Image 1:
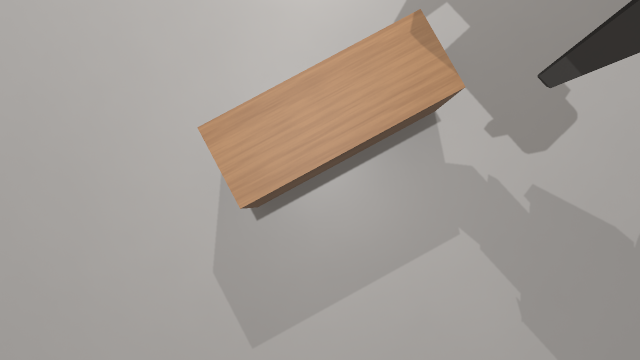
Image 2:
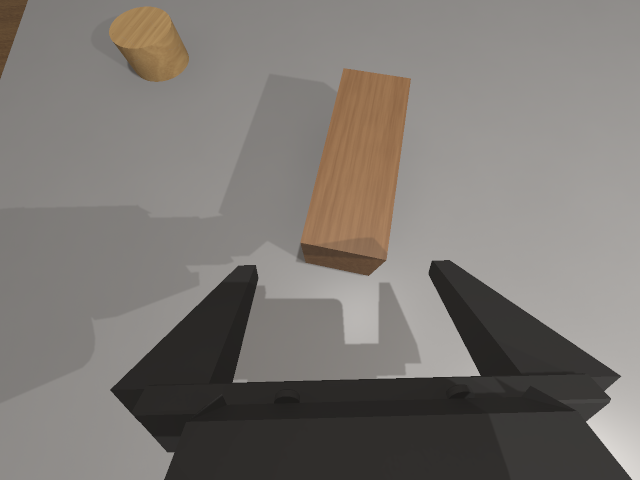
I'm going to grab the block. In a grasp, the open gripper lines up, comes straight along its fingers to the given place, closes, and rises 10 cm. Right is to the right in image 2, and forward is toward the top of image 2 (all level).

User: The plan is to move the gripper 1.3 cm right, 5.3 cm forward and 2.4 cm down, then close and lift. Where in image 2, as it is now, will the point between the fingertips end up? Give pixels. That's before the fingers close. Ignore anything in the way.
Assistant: [360, 186]

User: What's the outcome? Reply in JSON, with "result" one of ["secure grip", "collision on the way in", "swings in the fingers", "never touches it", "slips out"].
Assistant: {"result": "secure grip"}

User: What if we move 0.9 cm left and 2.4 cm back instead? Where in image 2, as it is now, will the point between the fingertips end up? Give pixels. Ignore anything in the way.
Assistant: [321, 330]

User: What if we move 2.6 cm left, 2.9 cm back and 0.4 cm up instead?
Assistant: [275, 346]

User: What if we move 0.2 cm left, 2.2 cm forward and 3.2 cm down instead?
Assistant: [333, 241]

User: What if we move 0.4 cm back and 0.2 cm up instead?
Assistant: [343, 277]

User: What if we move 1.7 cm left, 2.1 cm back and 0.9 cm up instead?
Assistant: [301, 323]

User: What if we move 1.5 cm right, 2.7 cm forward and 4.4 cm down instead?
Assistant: [360, 240]

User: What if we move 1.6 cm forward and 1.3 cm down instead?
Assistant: [340, 240]
